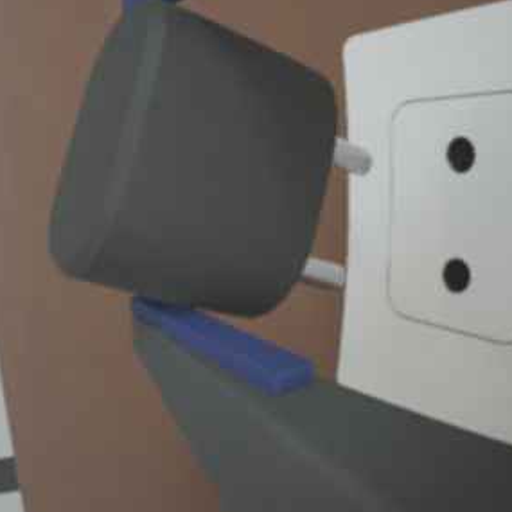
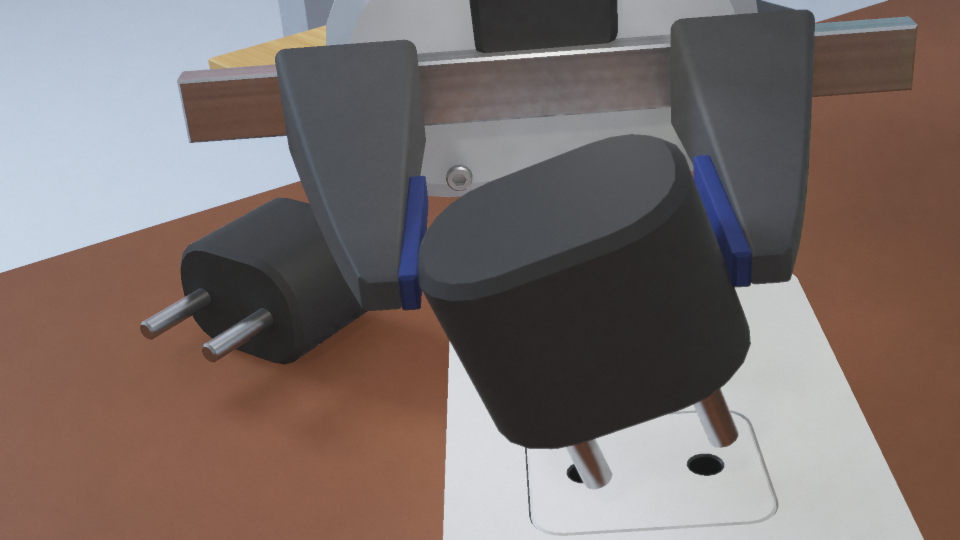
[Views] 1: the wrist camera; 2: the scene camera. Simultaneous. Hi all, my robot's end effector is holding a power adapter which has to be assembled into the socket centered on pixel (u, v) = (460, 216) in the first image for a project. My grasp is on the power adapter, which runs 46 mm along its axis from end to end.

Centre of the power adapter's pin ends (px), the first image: [352, 221]
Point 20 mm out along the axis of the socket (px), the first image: [390, 230]
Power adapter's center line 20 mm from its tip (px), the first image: [259, 187]
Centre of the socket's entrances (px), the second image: [645, 468]
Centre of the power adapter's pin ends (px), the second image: [661, 460]
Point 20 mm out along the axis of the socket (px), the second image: [643, 360]
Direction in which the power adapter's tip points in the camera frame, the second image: [0.39, 0.77, 0.50]
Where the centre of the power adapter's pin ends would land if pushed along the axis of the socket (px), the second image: [662, 525]
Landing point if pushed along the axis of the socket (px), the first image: [394, 214]

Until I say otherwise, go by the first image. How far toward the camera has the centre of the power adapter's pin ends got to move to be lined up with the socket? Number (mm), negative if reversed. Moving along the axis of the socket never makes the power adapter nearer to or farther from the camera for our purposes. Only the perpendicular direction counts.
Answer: 13.9

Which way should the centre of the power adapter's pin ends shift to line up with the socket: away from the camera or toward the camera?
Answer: Toward

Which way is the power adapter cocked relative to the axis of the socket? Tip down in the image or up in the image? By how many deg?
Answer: 19.3° down

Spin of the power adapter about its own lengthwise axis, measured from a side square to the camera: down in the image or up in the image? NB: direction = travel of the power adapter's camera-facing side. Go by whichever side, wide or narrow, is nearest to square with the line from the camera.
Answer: Up

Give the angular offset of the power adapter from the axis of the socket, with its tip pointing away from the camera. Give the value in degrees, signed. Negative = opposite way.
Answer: -1.0

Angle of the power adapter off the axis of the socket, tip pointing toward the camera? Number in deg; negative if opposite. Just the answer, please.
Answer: 1.0

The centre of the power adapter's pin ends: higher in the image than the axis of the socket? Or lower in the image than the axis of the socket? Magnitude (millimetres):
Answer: 2.2 mm higher

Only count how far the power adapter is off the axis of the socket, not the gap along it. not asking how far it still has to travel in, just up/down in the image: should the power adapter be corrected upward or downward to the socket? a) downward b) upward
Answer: a

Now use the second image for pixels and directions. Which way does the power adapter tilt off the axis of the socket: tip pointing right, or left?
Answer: Right
